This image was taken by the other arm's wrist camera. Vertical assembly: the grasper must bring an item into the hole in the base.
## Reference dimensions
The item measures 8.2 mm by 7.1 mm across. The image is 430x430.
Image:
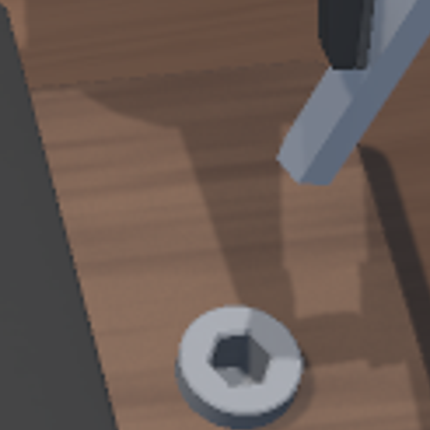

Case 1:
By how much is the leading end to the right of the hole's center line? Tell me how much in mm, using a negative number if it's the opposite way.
0.8
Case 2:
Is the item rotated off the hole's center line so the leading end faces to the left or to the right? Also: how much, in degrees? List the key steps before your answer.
Leading end at (306, 162)
30 mm back along its center line: (401, 14)
If it were straight, that would be at (350, 13)
The difference has a component of 48.9 px to the right
At about 9.06 px/mm, that's 48.9 / 9.06 = 5.4 mm
Its tail end leans asin(5.4 / 30) = 10° that way, so its leading end points to the left
So: Left, 10 degrees
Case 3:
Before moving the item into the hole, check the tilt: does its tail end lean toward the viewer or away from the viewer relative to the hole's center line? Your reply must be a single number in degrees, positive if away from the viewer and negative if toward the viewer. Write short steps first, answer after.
Leading end at (306, 162)
30 mm back along its center line: (401, 14)
If it were straight, that would be at (350, 13)
The difference has a component of 16.7 px away from the viewer
At about 6.92 px/mm, that's 16.7 / 6.92 = 2.4 mm
Its tail end leans asin(2.4 / 30) = 5° that way, so its leading end points toward the viewer
So: 5
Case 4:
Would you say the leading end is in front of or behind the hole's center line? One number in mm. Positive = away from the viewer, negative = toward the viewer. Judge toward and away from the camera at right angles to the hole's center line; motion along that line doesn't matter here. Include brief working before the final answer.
Leading end at (306, 162), hole at (241, 358)
Gap along the axis ≈ 45.1 mm
Pushed straight in, it lands at (251, 343)
Its miss has a component of 17.4 px away from the viewer
Scale that way ≈ 6.27 px/mm
Offset = 17.4 / 6.27 = 2.8 mm
So: 2.8
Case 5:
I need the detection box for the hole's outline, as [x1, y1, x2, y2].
[211, 332, 271, 383]
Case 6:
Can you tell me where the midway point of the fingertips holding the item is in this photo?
(402, 58)
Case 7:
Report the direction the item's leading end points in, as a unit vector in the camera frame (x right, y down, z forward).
[-0.23, 0.59, 0.77]
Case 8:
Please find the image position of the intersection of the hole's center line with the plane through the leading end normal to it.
(294, 178)
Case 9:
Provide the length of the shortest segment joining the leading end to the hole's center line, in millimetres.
2.9 mm
